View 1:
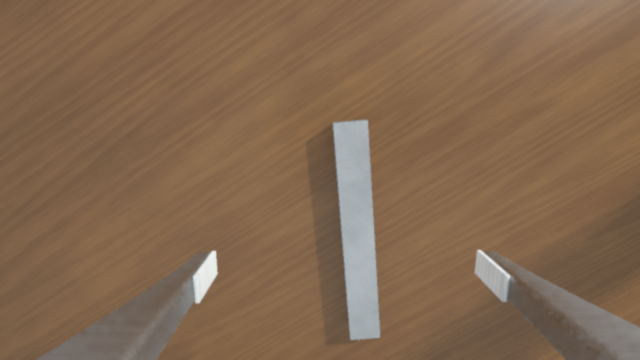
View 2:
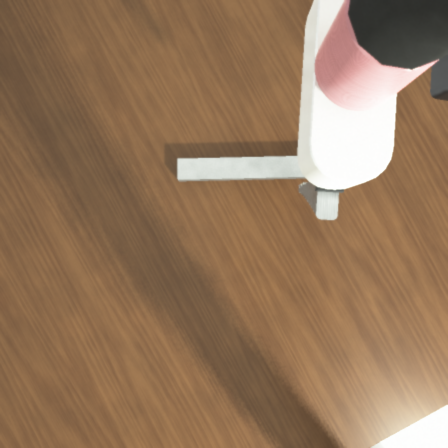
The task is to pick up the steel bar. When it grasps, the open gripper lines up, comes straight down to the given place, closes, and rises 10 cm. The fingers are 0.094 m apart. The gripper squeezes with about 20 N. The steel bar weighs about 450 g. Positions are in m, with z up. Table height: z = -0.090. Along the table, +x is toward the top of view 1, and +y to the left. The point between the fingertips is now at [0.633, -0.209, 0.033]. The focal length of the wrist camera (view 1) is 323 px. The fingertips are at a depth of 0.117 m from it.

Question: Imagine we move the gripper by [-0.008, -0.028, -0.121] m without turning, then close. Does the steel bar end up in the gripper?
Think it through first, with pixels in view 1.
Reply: Open fingertips: [306, 195] and [434, 195]
Their height above the table: 0.002 m
Way in: clear.
The fingers overlap it by 0.013 m from their tips.
Width at the pads: 0.022 m
Once gripped, the pads press on it head-on.
Weight: about 450 g
Center of mass: [357, 234], 0.028 m horizontally from the middle of where it's gripped
The pads can hold that.
Answer: Yes
